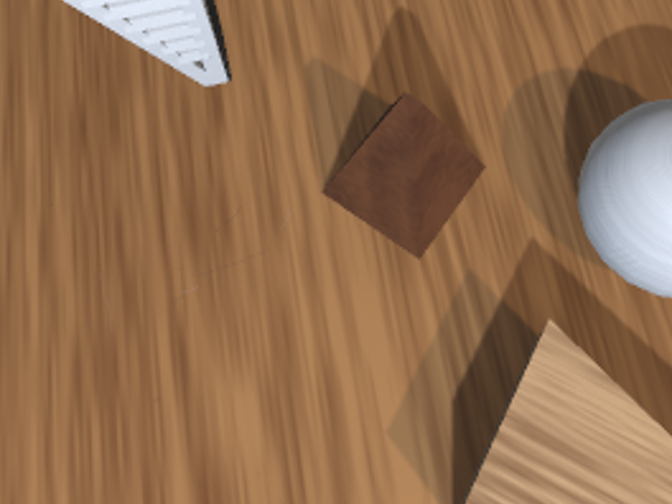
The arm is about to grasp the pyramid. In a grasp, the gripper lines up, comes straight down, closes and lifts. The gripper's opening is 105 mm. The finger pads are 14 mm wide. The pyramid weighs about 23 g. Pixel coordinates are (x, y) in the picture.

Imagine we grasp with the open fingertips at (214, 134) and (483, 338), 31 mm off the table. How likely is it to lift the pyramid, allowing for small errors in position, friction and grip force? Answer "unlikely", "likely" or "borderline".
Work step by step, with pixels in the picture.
Way in: clear.
Between the pads: nothing. They close 17 mm to the side of it.
Answer: unlikely
